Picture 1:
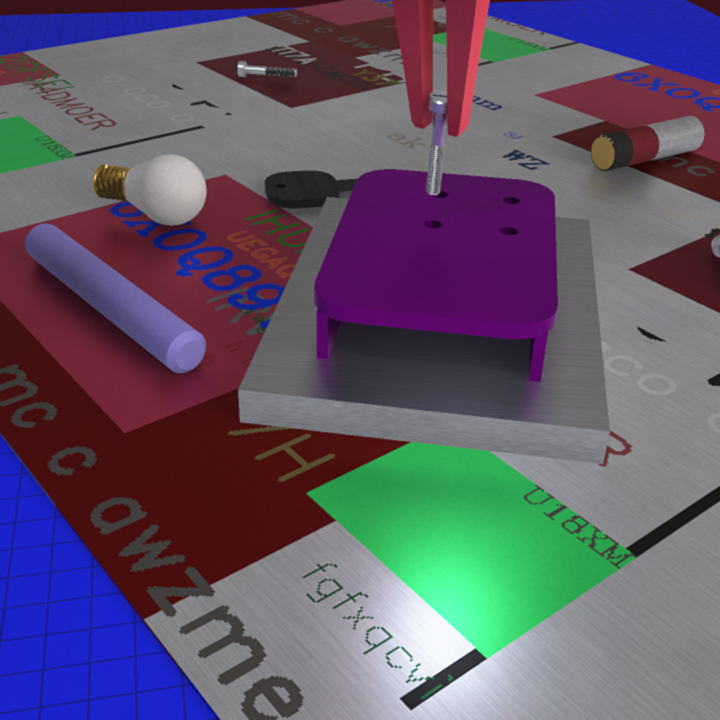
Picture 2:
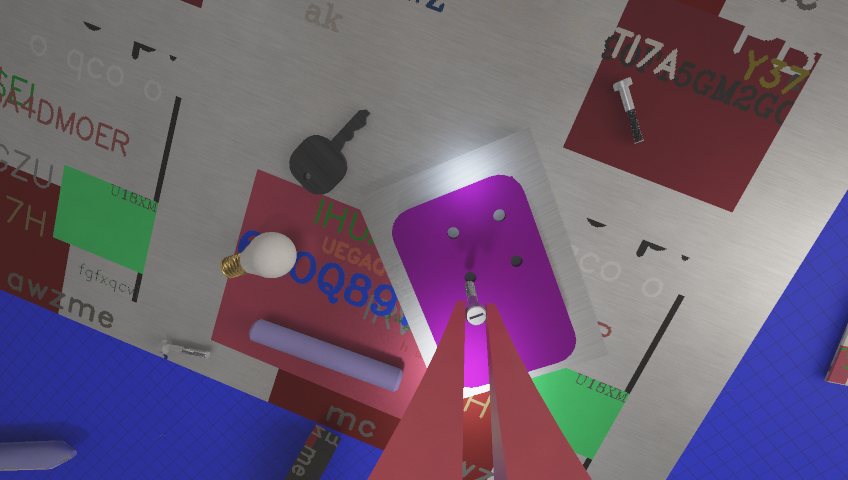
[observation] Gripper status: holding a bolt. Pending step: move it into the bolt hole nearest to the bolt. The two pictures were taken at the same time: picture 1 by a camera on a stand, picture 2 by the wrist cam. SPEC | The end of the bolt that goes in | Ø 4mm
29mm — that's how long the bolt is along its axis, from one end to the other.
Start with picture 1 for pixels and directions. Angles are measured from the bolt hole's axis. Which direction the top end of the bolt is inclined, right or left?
It is inclined to the right.
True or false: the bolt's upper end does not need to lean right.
true
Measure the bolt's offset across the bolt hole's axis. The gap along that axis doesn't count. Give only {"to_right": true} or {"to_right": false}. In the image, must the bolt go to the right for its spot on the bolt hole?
{"to_right": true}
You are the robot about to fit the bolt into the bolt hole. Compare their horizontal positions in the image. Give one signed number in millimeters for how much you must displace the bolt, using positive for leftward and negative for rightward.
-0.7 mm
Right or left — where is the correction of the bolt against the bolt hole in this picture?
Right
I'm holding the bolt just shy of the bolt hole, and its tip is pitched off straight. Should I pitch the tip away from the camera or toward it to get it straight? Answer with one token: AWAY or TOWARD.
TOWARD
